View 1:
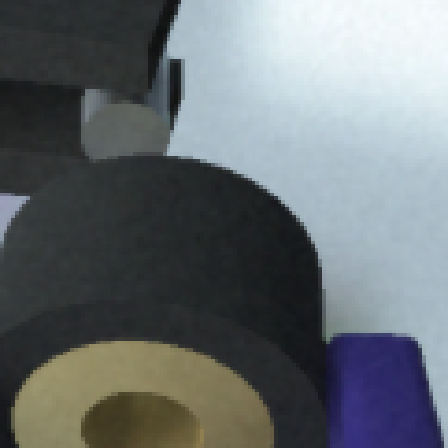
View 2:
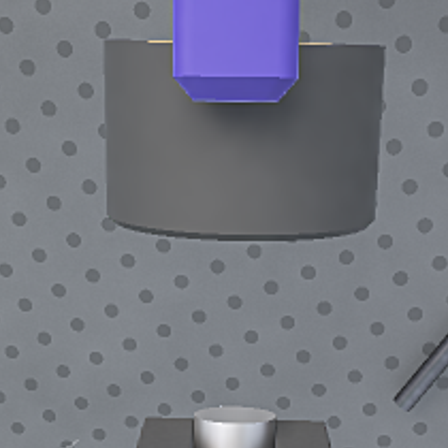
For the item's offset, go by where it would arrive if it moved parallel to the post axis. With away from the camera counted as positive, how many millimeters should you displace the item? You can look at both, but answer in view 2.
-3.6 mm
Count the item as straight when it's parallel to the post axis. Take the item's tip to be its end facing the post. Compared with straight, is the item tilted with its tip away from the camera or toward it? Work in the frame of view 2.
It's tilted with its tip away from the camera.
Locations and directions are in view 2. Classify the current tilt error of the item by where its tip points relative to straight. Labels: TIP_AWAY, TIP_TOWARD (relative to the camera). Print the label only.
TIP_AWAY
